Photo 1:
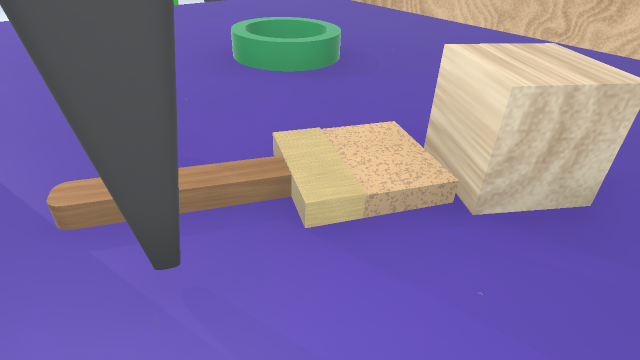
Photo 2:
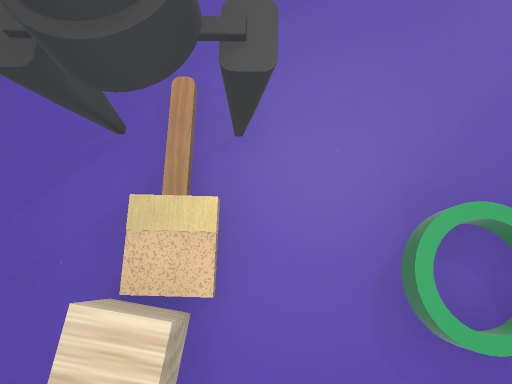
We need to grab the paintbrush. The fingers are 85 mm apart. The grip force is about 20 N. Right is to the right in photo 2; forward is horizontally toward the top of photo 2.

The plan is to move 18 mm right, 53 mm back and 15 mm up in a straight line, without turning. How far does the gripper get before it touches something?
All the way
